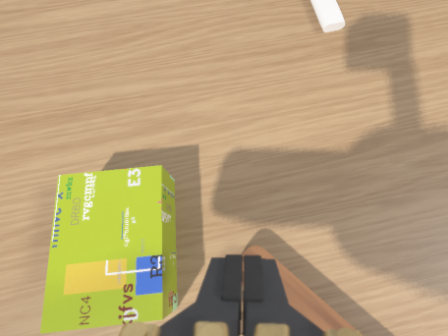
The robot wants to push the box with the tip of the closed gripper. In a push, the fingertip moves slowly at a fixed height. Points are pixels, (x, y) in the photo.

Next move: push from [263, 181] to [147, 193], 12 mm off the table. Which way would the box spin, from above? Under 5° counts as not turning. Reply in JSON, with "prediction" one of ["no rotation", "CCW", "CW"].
{"prediction": "CCW"}
